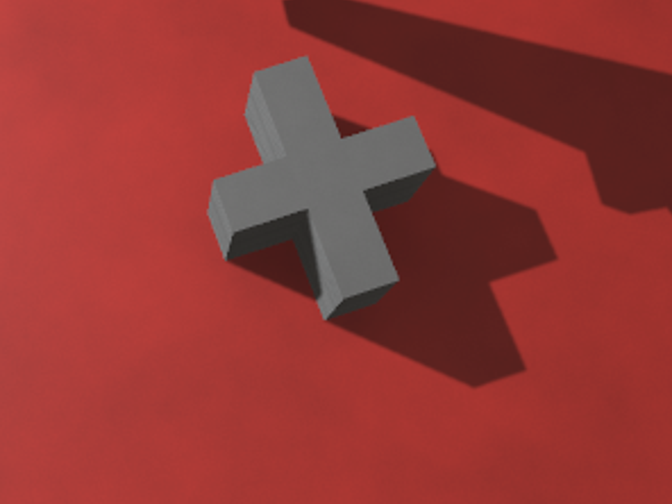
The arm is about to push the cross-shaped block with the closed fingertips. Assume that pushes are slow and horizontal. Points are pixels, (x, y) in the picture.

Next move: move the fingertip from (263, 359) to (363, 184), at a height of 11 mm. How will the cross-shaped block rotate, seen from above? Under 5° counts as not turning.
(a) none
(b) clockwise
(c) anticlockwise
c
